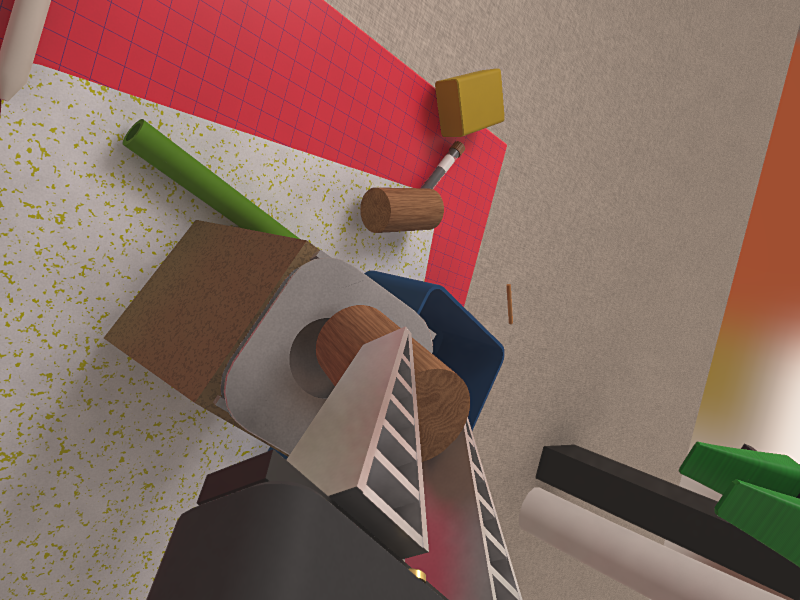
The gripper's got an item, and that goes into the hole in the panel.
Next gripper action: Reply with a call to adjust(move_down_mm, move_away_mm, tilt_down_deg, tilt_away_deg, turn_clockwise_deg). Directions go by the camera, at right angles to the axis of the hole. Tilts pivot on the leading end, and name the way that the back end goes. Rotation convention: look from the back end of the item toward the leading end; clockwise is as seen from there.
adjust(5.5, -6.5, -23, -6, 0)
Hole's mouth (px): (329, 358)
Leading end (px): (355, 343)
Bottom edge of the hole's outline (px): (327, 399)
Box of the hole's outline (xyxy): [289, 317, 367, 398]
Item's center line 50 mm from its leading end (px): (421, 412)
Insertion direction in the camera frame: [-0.41, 0.08, 0.91]
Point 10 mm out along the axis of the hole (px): (337, 358)
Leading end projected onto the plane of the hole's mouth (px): (347, 343)
